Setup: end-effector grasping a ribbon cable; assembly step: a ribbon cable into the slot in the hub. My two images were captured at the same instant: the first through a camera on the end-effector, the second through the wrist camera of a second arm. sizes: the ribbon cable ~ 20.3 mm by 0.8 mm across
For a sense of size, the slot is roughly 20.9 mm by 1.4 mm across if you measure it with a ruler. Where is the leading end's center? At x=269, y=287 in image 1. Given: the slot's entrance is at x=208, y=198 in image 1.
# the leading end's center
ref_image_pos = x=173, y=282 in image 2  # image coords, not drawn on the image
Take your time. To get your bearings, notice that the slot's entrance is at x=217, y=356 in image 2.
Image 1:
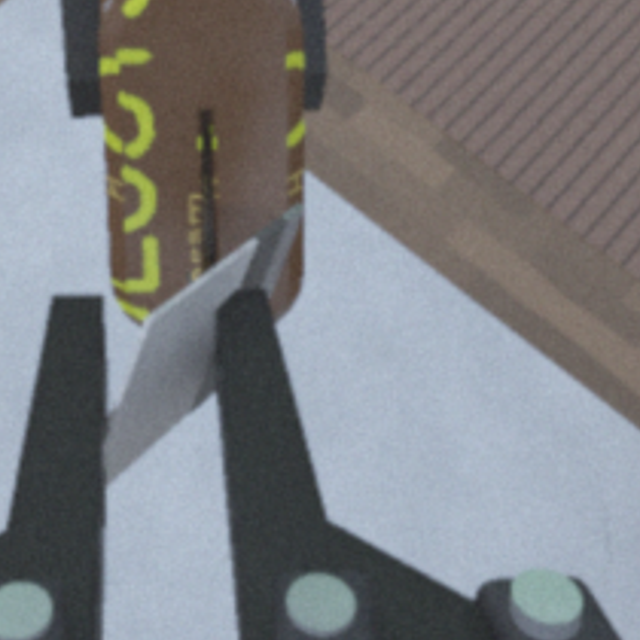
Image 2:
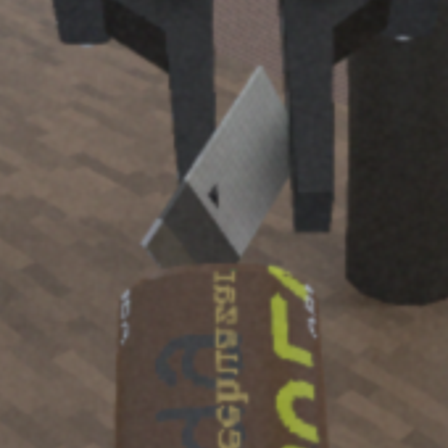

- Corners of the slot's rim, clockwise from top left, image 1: x=199, y=111, x=212, y=110, x=216, y=282, x=204, y=283
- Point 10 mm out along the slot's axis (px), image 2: x=215, y=282
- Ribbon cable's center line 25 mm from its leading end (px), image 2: x=269, y=131
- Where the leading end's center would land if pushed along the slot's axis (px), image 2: x=173, y=368
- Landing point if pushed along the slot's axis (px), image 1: x=258, y=223

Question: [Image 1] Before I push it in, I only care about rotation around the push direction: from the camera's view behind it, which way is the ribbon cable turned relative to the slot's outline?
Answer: Clockwise

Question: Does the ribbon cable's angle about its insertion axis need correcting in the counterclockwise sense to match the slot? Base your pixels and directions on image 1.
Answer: Yes.

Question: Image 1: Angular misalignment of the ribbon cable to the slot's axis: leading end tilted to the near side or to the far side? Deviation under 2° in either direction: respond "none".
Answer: Far side

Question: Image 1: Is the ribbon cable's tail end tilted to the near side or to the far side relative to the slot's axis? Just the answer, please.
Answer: Near side

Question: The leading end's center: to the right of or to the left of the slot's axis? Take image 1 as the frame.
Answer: Right

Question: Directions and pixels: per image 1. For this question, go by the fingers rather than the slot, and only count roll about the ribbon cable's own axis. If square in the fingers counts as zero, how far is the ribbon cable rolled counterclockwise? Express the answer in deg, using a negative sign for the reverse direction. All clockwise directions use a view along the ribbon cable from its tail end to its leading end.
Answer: -23

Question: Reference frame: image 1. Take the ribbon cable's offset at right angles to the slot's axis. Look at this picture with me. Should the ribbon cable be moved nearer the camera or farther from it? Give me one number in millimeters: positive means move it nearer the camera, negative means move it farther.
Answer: +3.8 mm

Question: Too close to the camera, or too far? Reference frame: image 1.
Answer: Too far.

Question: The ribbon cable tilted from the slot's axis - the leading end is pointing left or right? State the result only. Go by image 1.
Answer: Right

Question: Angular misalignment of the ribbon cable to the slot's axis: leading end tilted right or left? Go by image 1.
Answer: Right

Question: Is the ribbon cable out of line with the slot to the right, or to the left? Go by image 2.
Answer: left

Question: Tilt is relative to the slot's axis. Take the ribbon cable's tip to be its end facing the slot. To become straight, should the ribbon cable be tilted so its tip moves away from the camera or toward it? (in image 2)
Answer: It should be tilted so its tip moves toward the camera.
